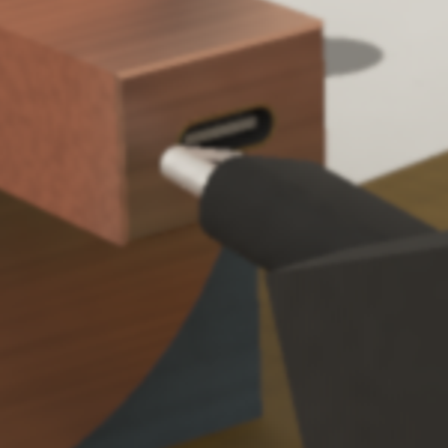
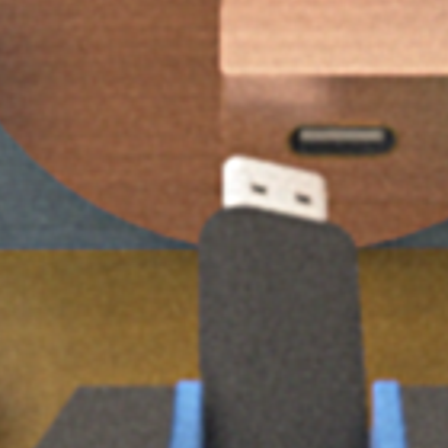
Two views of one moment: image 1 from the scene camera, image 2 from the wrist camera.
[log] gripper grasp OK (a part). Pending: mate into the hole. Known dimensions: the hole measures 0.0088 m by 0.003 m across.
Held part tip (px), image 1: [202, 164]
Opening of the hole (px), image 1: [226, 133]
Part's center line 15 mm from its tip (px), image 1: [328, 237]
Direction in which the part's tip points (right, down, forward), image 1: [-0.57, -0.41, 0.72]
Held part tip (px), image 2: [274, 175]
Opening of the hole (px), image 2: [342, 140]
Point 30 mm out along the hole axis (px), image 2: [355, 402]
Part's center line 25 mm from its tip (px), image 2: [285, 423]
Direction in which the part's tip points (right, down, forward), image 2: [-0.04, -0.81, 0.58]
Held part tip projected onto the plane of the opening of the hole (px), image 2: [274, 140]
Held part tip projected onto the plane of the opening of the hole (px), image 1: [167, 149]
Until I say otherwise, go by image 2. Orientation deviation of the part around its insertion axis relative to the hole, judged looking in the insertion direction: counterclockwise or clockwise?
clockwise
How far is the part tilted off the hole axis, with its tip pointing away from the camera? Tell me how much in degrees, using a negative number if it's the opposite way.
-6
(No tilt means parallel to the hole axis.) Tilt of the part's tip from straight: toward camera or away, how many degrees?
Toward, 6°
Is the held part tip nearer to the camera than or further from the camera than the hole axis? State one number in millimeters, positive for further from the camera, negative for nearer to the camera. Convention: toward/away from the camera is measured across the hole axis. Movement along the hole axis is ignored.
0
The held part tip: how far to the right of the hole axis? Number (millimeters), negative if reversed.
-5
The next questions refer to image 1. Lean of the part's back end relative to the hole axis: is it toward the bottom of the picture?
Yes
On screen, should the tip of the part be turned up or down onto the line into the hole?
down
